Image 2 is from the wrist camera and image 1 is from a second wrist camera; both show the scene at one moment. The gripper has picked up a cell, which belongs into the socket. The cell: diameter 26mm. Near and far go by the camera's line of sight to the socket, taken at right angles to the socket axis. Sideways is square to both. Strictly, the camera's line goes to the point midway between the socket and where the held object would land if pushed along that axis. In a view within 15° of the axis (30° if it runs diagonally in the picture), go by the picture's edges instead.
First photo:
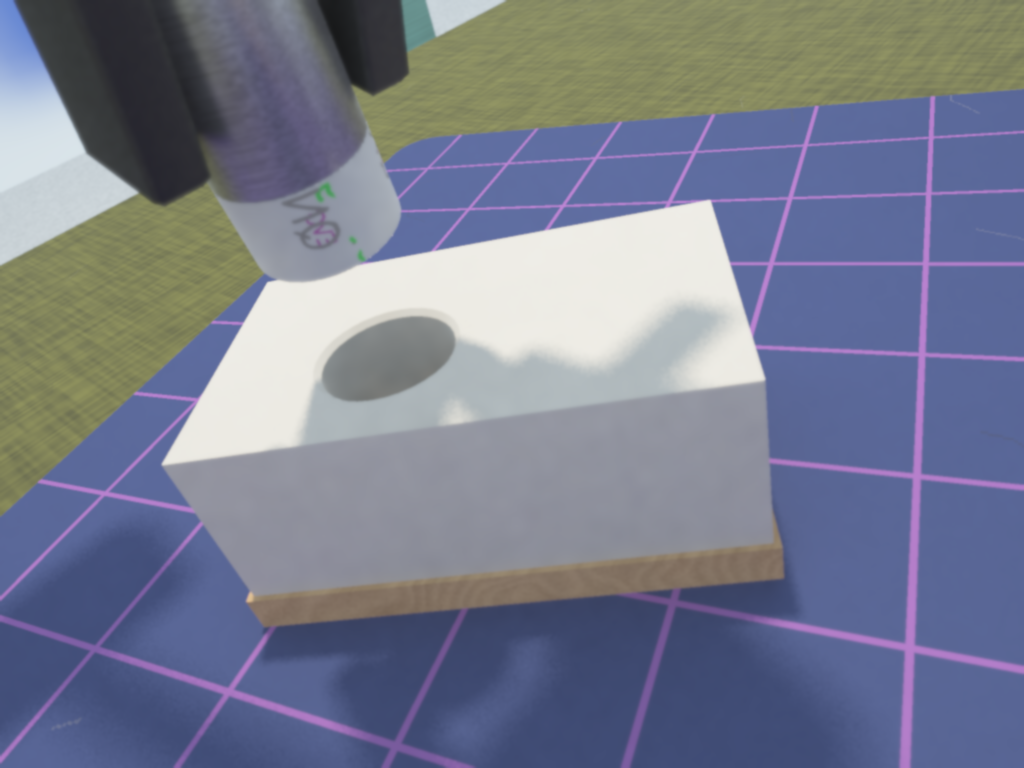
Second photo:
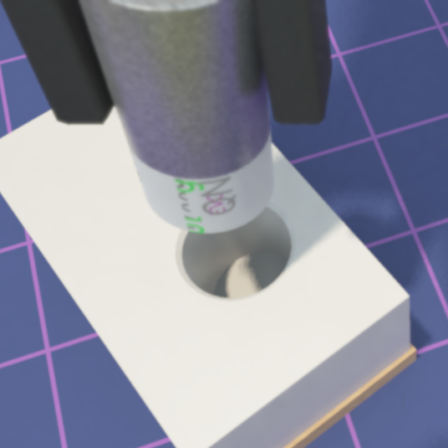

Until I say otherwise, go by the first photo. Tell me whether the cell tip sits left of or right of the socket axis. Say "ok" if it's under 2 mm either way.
ok
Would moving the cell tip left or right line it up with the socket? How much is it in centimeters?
Right, 0.1 cm
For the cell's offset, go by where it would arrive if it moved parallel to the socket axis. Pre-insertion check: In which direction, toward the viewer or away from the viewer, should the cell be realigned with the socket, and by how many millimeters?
Away from the viewer, 1 mm
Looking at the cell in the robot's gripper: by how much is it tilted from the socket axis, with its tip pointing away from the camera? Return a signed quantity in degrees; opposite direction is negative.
10
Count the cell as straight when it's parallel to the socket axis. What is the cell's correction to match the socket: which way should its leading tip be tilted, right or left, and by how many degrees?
Left, 4 degrees
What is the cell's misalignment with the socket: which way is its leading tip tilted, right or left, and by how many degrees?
Right, 4 degrees
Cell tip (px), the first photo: [329, 231]
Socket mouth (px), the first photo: [386, 351]
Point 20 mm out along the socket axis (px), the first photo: [349, 261]
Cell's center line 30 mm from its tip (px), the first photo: [245, 67]
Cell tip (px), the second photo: [210, 183]
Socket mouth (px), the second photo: [235, 245]
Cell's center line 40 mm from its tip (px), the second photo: [176, 11]
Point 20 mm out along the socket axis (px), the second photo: [212, 201]
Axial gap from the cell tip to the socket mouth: 2.7 cm
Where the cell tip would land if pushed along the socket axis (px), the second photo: [241, 245]
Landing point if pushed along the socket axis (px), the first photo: [381, 355]
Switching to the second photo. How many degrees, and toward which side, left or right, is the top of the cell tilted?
10 degrees, right
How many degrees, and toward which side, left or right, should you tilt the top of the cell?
10 degrees, left
